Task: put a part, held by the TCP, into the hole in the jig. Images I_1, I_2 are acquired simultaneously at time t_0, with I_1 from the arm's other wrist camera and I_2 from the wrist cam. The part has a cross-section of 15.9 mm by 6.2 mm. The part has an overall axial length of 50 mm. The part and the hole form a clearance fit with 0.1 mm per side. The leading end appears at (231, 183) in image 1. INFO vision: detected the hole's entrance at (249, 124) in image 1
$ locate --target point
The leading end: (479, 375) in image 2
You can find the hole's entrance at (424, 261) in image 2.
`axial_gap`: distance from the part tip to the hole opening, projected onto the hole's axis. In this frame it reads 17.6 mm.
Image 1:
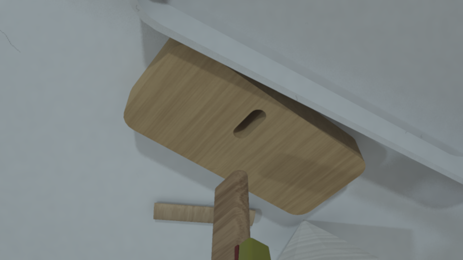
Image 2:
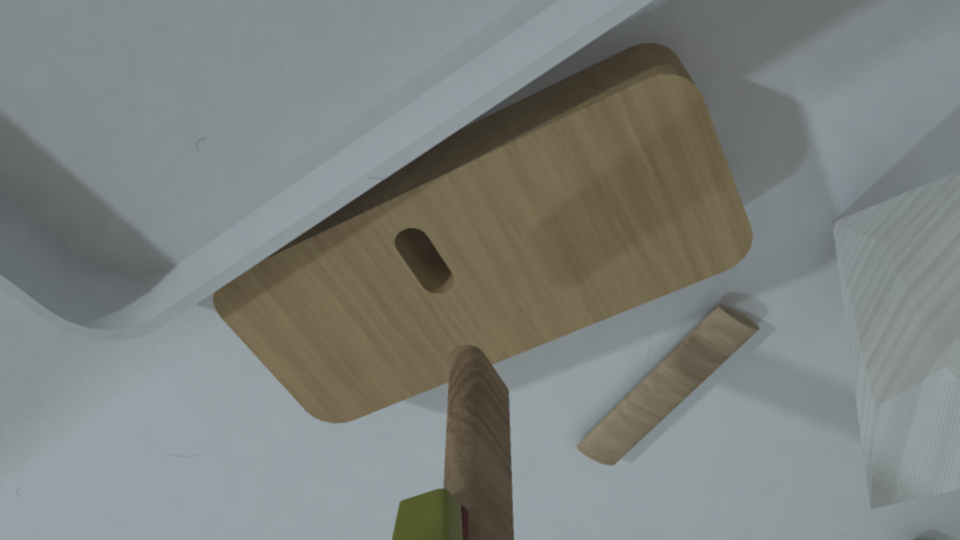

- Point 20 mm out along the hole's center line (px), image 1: (253, 159)
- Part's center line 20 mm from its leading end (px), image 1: (230, 226)
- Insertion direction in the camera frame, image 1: [-0.02, -0.63, 0.78]
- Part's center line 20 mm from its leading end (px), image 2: (479, 464)
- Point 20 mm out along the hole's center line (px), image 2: (423, 331)
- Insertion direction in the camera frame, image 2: [-0.03, -0.58, 0.81]
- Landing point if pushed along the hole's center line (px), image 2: (476, 313)
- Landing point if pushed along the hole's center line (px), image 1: (229, 151)

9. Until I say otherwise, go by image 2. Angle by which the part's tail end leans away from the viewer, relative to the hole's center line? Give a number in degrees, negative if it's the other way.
+1

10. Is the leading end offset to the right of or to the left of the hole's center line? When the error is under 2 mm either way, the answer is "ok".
Right

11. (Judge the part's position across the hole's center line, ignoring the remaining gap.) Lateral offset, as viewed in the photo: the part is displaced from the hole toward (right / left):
Right

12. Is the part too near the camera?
No

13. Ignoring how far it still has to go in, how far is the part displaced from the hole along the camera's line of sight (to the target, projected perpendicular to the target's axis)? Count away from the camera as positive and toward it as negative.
+12.6 mm

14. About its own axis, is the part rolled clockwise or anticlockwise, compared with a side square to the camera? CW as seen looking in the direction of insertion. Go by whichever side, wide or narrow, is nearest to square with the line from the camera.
Anticlockwise

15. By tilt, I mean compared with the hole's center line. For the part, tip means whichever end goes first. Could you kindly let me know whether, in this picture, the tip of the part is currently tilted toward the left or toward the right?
The tip is tilted toward the right.

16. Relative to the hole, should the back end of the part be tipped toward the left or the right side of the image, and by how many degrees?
Toward the right side, 2 degrees
